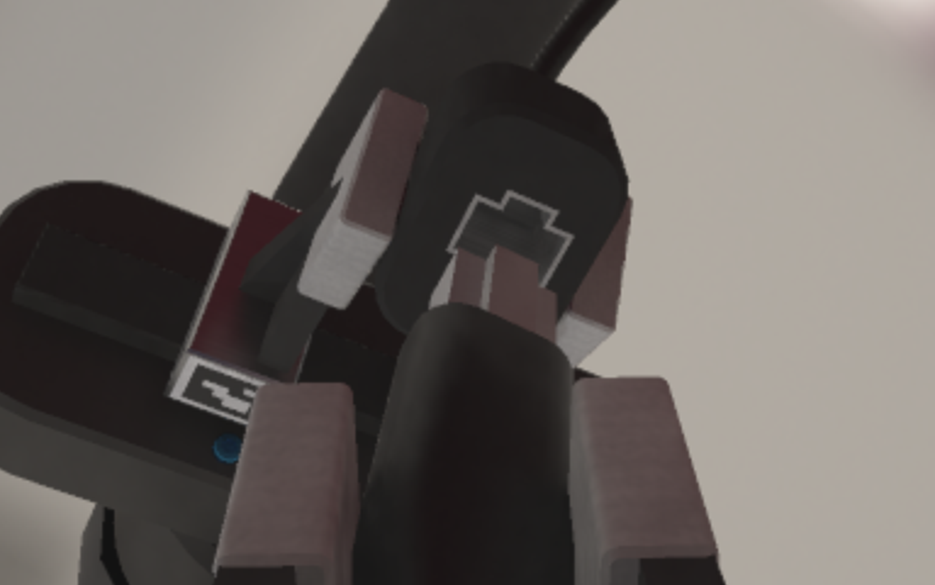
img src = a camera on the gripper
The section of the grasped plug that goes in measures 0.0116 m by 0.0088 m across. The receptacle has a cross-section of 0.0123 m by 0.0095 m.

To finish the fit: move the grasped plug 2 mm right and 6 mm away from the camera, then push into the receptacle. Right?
Not yet. Swing the grasped plug's tail end 5.2° right, pivoting on its tip. Then make that move, and push it straight in.
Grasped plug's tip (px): x=493, y=294
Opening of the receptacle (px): x=509, y=243
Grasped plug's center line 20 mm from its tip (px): x=481, y=397
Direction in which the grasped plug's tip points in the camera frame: [0.07, -0.43, 0.90]
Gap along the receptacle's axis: 23 mm
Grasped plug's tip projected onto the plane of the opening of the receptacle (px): x=486, y=201
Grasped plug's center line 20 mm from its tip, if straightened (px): x=502, y=401
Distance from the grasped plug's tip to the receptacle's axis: 6 mm
